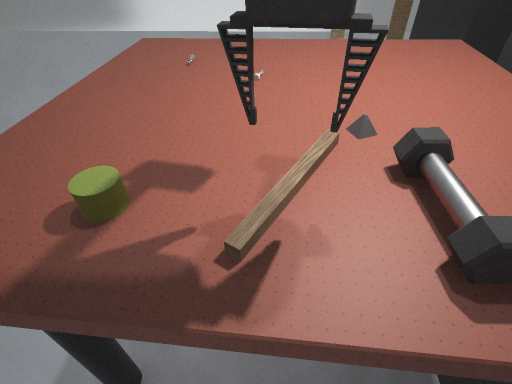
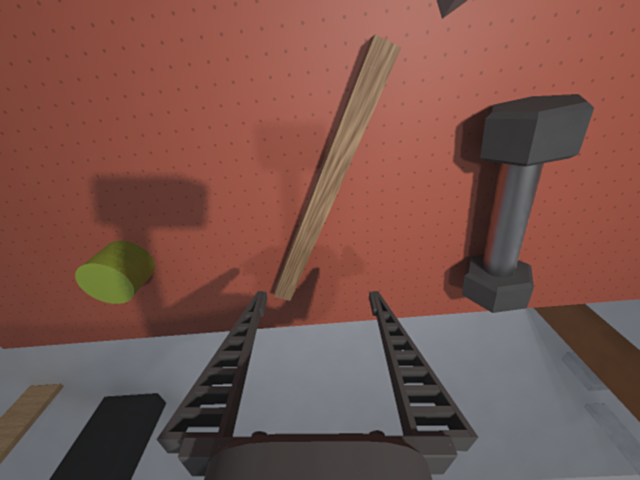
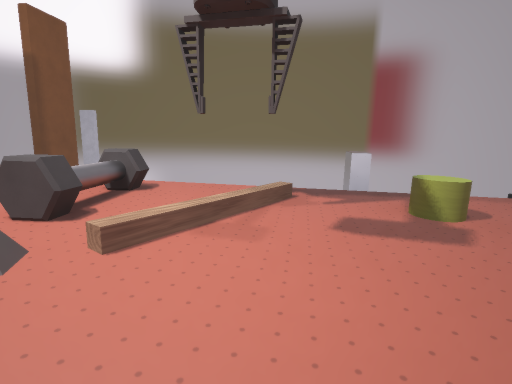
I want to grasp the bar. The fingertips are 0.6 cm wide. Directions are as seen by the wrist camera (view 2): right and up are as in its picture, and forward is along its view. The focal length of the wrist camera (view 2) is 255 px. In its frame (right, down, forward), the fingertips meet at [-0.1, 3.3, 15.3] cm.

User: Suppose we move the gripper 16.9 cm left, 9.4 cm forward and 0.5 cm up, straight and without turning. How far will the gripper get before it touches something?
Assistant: About 13.9 cm

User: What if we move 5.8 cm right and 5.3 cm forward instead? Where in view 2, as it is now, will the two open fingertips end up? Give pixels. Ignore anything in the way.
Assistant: [352, 280] and [427, 280]

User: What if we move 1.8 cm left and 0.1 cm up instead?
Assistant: [237, 293] and [338, 293]

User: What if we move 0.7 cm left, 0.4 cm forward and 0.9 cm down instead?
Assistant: [257, 307] and [356, 307]

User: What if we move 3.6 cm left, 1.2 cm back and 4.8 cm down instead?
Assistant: [197, 386] and [308, 386]
